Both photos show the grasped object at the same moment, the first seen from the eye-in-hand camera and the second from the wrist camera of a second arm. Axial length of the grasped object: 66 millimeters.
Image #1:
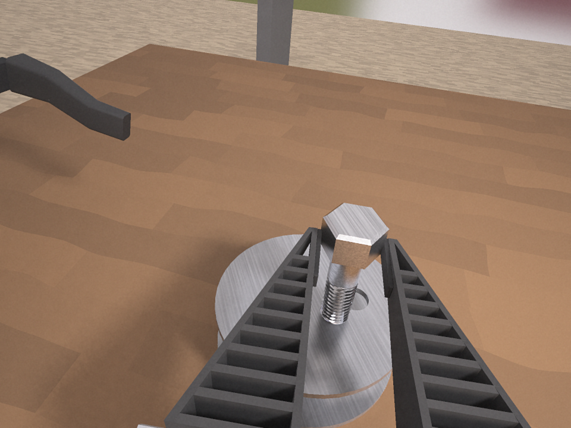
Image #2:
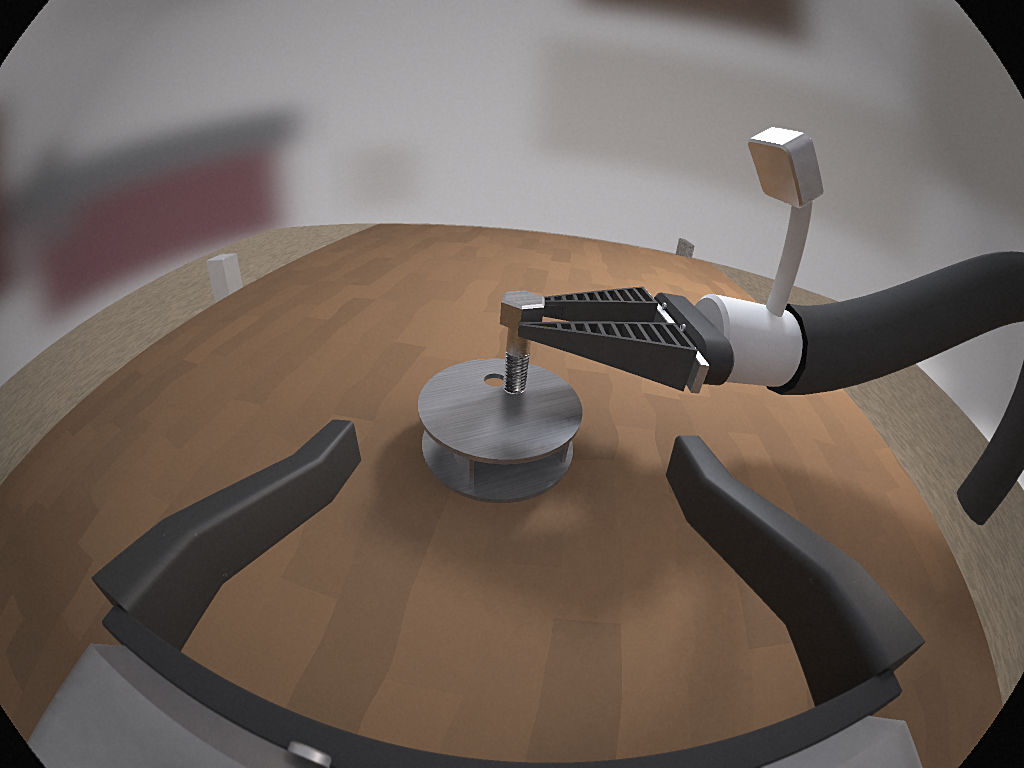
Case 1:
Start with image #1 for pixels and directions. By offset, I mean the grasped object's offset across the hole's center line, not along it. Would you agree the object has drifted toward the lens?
Yes
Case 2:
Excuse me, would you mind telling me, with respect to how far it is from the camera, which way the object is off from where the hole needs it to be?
Too near the camera
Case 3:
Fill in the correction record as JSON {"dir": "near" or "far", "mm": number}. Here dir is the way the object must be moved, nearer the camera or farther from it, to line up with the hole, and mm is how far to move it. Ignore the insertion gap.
{"dir": "far", "mm": 15.3}
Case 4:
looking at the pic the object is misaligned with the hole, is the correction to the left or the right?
to the right
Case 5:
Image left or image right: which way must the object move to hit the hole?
Image right
